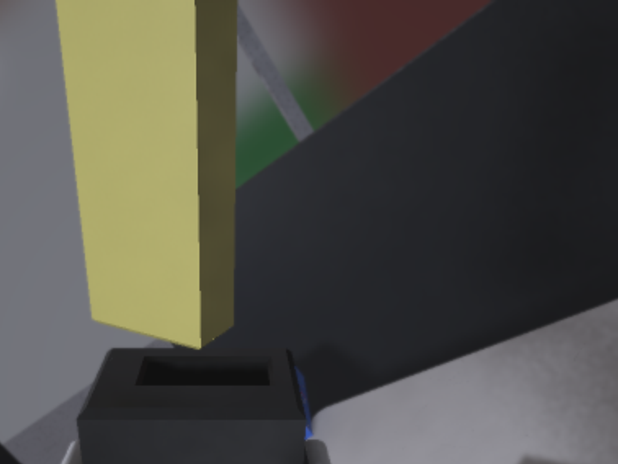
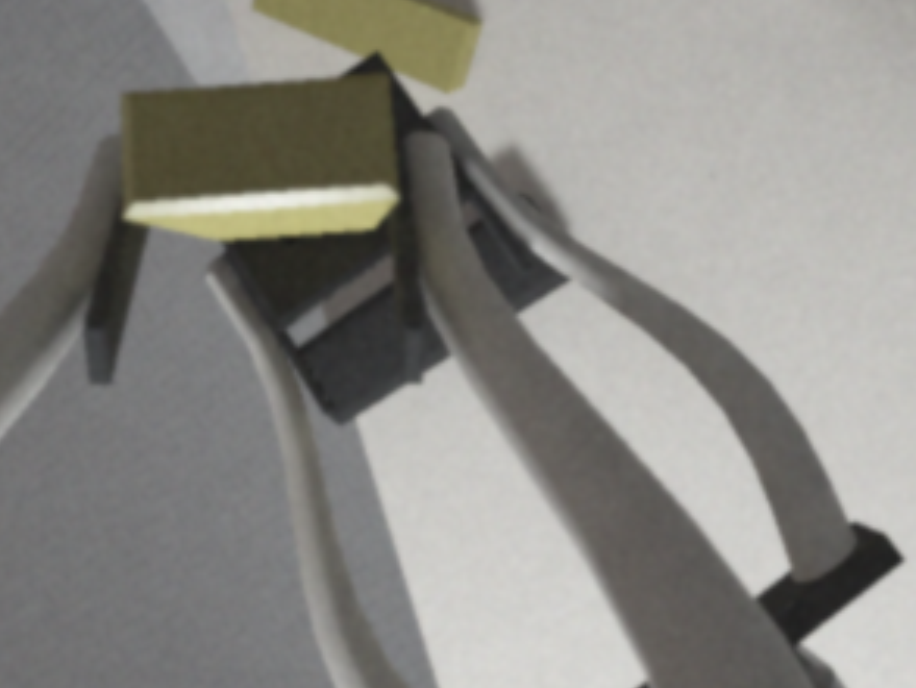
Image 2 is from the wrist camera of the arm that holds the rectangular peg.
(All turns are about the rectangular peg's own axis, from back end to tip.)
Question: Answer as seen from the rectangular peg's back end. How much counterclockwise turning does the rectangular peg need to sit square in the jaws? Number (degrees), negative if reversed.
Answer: -4
